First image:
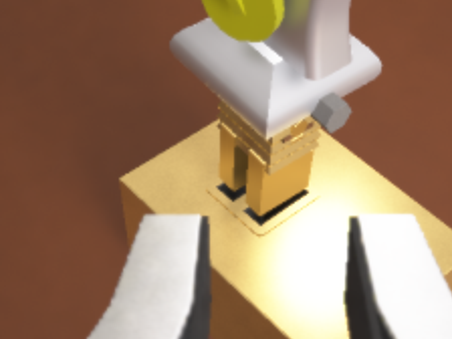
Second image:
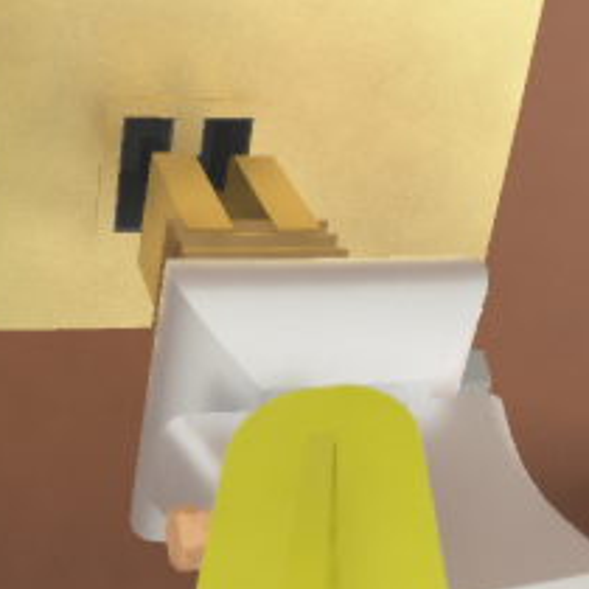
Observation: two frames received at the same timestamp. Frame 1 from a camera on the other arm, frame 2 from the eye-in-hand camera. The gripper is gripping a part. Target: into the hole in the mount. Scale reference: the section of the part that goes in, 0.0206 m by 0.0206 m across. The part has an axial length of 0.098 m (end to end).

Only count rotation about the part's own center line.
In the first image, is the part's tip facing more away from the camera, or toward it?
away
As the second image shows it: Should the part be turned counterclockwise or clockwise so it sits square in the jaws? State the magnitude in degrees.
counterclockwise, 21°
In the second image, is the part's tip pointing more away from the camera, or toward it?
away
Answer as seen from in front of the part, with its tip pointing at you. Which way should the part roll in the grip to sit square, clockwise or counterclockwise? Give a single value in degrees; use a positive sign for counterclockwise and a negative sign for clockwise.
-21
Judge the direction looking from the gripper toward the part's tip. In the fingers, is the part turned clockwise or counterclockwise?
clockwise
